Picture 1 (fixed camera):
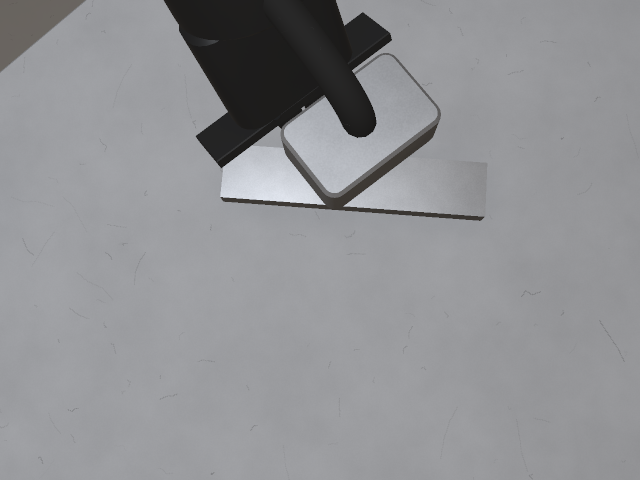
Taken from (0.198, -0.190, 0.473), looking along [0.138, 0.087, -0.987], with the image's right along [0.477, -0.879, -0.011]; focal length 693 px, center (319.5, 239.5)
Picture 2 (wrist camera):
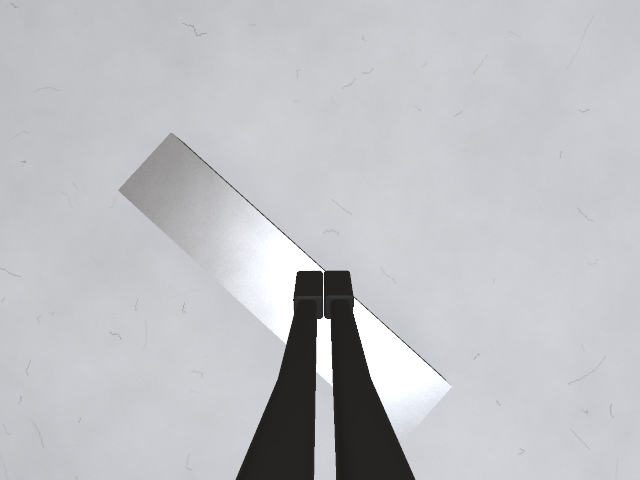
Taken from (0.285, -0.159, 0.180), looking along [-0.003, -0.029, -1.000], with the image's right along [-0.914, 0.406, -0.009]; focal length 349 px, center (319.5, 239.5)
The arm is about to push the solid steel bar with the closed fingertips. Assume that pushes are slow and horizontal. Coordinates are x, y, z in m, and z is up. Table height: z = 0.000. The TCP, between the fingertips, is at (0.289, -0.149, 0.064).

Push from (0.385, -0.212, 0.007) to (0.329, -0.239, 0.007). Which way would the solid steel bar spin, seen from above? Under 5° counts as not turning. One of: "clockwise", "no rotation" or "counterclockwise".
clockwise
